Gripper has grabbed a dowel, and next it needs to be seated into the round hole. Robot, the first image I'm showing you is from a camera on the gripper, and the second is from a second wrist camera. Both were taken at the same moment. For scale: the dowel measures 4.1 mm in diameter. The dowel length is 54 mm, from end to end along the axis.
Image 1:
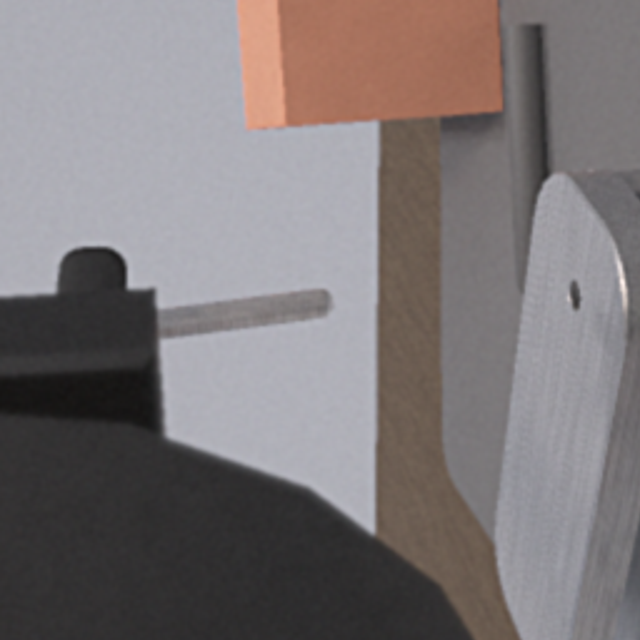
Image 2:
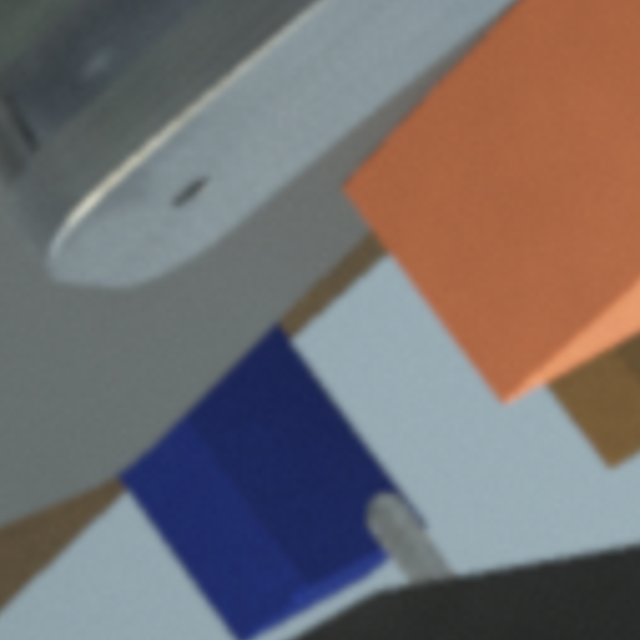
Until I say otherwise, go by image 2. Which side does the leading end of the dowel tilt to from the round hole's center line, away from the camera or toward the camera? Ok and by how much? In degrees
5 degrees away
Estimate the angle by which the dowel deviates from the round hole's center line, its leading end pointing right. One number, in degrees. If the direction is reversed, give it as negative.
2
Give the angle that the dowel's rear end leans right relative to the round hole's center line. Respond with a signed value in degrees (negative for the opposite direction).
-2
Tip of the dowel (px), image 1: [333, 301]
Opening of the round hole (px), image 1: [574, 295]
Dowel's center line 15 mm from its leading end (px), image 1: [225, 315]
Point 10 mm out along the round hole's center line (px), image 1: [505, 302]
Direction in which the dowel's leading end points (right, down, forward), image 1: [0.97, -0.13, 0.21]
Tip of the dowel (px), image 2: [376, 498]
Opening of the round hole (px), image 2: [191, 192]
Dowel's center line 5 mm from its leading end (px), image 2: [406, 541]
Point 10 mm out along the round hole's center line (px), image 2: [248, 274]
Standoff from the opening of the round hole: 34.6 mm
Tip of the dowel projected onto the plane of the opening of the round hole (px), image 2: [170, 210]
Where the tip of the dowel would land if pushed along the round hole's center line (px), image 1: [577, 279]
